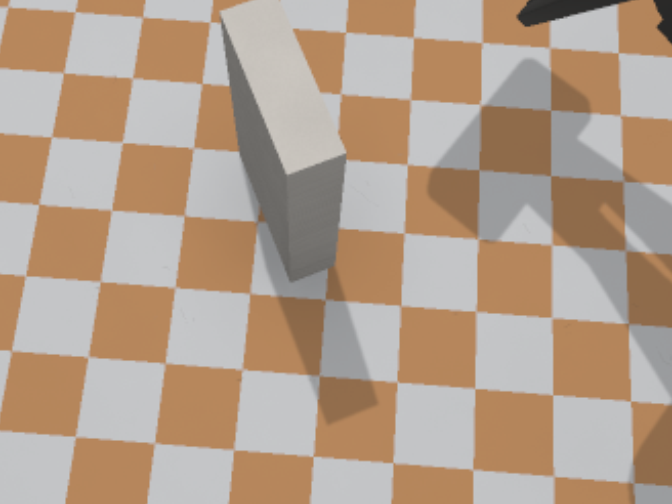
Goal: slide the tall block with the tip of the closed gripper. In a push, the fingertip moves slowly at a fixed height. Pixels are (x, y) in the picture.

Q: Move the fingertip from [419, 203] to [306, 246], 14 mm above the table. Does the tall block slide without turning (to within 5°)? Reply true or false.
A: false
